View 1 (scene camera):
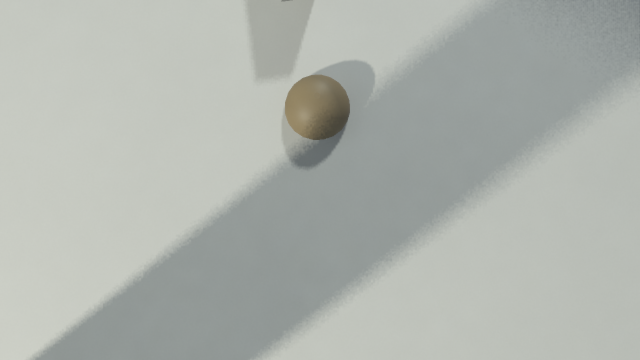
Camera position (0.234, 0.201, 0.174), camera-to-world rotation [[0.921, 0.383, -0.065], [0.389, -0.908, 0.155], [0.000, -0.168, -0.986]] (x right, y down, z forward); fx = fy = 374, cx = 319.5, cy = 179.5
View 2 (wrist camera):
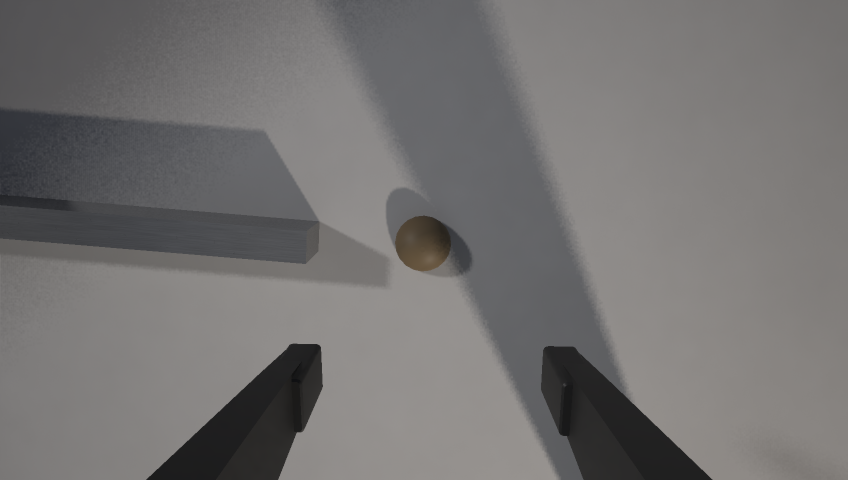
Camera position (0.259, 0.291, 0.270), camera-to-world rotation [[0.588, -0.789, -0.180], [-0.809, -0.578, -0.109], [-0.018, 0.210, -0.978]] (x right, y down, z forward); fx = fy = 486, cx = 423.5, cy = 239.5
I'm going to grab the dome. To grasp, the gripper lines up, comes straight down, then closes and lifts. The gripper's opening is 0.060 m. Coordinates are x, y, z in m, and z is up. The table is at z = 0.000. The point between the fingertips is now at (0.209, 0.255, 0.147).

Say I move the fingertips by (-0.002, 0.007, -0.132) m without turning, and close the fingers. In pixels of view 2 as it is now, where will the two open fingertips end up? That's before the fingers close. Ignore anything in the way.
(364, 249) and (475, 249)

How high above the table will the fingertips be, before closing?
0.016 m

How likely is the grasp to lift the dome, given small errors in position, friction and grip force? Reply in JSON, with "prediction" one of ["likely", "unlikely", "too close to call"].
{"prediction": "unlikely"}
